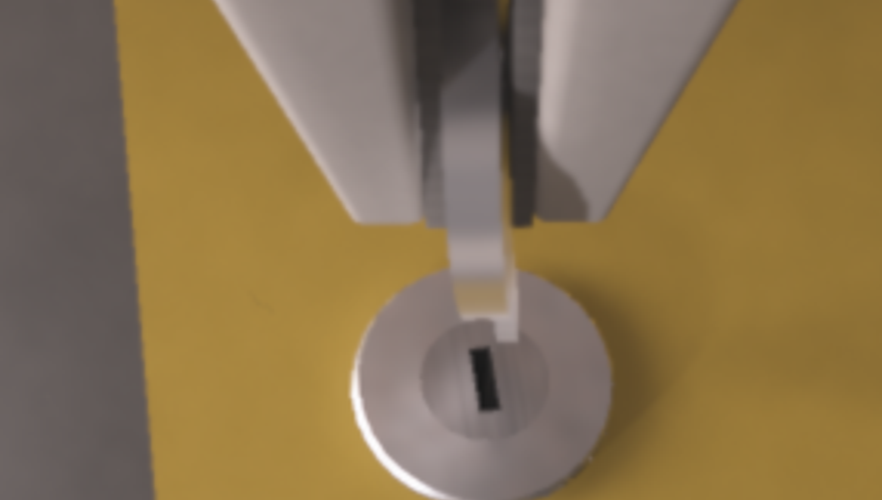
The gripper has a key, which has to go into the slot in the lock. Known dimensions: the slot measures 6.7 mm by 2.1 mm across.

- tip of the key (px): [508, 327]
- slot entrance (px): [484, 379]
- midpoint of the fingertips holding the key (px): [479, 146]
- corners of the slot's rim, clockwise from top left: [468, 348], [490, 346], [501, 410], [479, 413]
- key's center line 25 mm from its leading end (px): [495, 234]
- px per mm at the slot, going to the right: 10.5
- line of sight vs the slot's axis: 22.3 degrees
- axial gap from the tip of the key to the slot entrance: 5.5 mm
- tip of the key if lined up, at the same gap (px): [487, 356]
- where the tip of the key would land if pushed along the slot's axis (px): [504, 351]
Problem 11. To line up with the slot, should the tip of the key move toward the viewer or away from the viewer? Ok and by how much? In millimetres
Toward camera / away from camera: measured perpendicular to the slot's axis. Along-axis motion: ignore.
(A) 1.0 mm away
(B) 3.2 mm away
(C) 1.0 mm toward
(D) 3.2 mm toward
D
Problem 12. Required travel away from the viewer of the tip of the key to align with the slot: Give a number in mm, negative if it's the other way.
-3.2
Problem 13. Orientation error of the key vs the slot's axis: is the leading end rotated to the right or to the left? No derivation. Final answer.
right
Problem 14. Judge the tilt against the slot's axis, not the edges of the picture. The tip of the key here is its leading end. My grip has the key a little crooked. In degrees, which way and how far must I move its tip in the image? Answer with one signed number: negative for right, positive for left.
4.7°
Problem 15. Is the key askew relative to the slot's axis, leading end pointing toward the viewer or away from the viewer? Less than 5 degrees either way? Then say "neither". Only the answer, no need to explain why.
away
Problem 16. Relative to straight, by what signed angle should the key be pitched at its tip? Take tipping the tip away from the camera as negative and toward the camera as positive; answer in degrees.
+9.9°
